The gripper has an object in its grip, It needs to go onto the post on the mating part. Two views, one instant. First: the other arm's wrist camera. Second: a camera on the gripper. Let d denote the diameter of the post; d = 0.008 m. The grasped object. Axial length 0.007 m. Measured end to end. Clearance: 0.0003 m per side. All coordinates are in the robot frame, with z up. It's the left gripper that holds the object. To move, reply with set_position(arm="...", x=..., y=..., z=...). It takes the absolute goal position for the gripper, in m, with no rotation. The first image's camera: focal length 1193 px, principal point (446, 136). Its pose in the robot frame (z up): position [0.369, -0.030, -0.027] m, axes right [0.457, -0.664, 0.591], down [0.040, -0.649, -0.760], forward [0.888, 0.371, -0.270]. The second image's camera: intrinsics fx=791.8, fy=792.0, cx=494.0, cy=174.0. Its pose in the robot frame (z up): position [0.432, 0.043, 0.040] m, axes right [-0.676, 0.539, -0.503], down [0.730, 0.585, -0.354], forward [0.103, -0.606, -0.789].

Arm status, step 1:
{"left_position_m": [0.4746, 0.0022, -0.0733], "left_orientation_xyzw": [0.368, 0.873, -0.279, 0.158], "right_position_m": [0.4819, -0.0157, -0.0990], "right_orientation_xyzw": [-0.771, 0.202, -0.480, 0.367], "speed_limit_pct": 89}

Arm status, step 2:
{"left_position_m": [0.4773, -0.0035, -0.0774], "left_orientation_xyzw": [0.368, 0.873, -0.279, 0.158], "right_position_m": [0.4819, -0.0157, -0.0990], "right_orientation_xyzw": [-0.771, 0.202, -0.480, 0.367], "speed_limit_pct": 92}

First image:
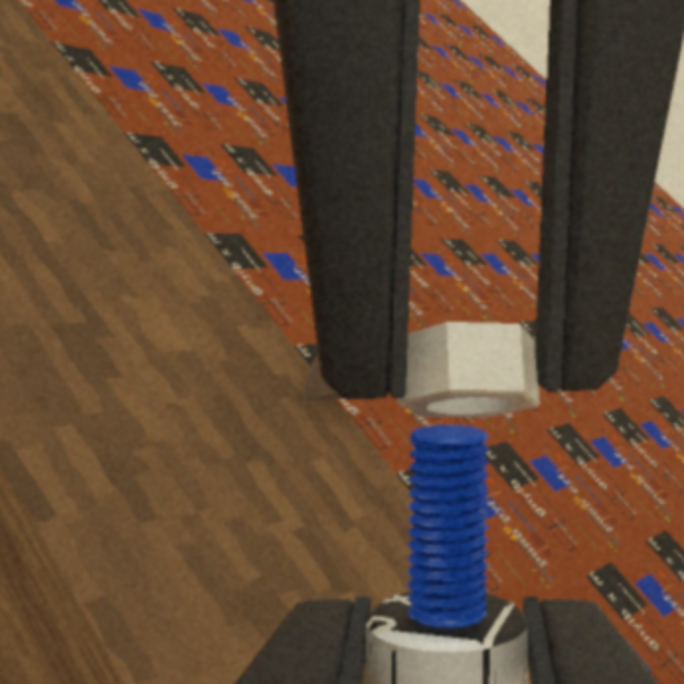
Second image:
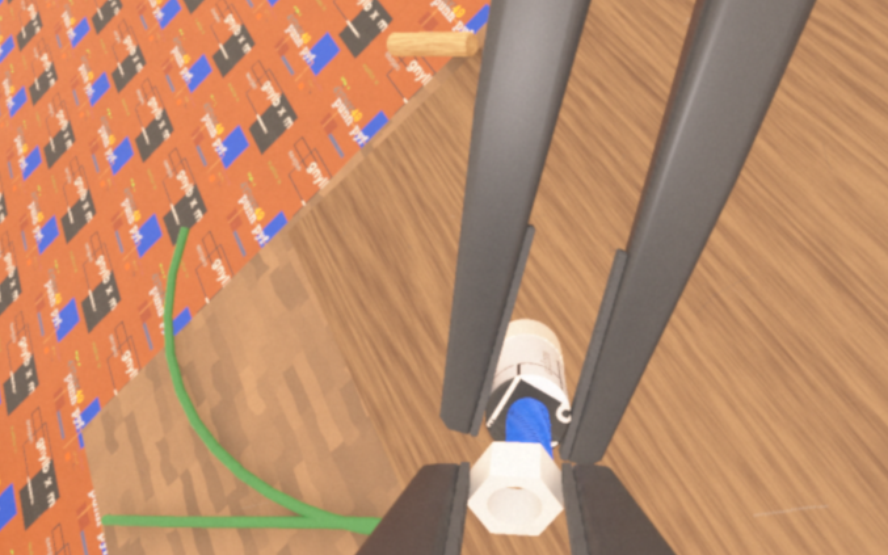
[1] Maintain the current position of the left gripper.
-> set_position(arm="left", x=0.4773, y=-0.0035, z=-0.0774)
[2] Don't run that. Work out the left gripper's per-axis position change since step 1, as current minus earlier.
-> [0.0027, -0.0057, -0.0041]
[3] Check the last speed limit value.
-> 92%
